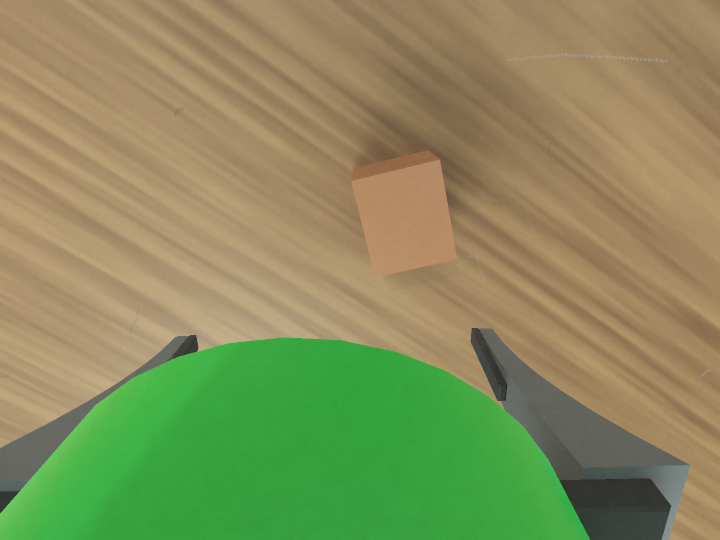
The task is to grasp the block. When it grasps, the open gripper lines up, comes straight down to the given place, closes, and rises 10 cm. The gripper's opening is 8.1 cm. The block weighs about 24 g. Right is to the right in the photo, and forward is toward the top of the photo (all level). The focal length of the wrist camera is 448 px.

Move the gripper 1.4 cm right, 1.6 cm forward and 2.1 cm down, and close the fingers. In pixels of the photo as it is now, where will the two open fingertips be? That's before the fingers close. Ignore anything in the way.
[256, 266] and [503, 259]

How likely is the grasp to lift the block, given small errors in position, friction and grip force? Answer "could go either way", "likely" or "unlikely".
unlikely

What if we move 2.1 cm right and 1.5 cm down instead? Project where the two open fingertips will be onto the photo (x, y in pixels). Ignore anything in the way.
[277, 318] and [524, 312]

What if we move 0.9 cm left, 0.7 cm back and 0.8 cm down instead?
[181, 347] and [434, 341]

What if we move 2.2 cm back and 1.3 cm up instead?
[192, 432] and [474, 426]

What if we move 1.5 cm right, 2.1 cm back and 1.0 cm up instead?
[244, 422] and [522, 416]

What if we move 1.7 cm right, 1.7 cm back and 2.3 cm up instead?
[242, 443] and [550, 436]

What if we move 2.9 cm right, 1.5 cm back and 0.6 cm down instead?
[299, 373] and [551, 367]
